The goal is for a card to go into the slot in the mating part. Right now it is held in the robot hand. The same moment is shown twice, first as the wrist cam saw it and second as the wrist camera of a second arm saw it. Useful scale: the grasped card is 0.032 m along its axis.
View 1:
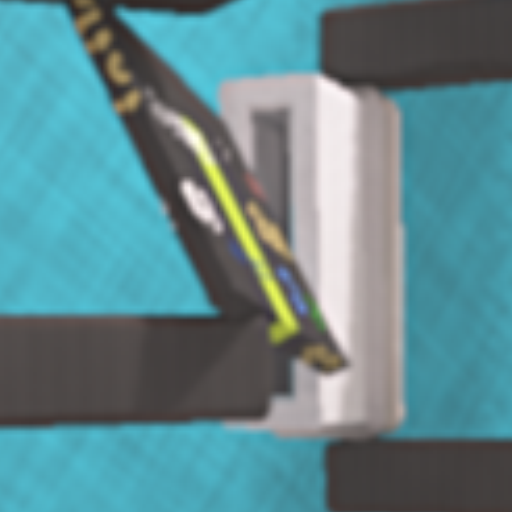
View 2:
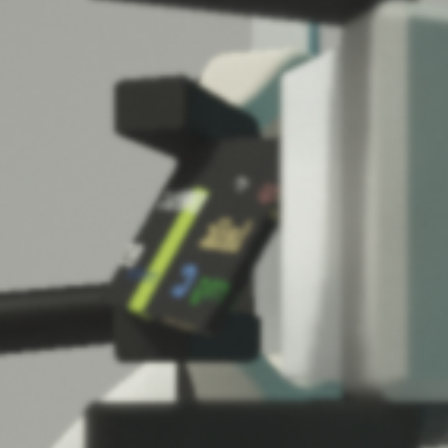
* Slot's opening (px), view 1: (269, 252)
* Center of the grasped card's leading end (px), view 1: (275, 246)
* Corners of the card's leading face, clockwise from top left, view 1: (203, 133), (225, 120), (351, 366), (328, 378)
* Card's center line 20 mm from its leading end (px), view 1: (202, 185)
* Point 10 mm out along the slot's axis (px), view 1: (229, 244)
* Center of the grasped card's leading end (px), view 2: (263, 236)
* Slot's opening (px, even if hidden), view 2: (322, 228)
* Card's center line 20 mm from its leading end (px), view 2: (188, 227)
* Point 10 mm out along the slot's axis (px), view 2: (281, 238)
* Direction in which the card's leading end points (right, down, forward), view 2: [0.49, 0.14, -0.86]
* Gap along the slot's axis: 7.7 mm
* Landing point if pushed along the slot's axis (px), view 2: (294, 229)
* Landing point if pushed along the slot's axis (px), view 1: (304, 252)
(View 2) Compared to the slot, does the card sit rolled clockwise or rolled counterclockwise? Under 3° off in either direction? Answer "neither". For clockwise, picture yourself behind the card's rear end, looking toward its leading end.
Counterclockwise
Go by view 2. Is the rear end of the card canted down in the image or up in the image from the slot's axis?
Up
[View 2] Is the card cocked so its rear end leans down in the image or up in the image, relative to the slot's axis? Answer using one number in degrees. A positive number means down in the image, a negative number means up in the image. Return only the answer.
-9
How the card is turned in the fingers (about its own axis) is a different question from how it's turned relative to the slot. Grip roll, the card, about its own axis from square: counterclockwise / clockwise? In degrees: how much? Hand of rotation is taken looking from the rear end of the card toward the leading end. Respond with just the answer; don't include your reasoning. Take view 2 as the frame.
28° counterclockwise
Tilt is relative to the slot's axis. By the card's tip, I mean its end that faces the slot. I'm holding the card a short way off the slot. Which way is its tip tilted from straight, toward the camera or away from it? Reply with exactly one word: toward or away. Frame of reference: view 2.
away
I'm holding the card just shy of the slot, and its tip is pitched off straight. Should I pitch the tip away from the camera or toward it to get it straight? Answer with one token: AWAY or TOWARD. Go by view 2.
TOWARD
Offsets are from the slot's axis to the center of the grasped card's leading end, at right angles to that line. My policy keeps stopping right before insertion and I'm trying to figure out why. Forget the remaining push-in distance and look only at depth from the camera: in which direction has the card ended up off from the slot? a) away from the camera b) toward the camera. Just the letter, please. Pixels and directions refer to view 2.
b
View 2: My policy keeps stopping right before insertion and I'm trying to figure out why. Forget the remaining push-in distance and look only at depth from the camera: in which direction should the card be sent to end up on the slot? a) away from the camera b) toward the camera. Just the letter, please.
a
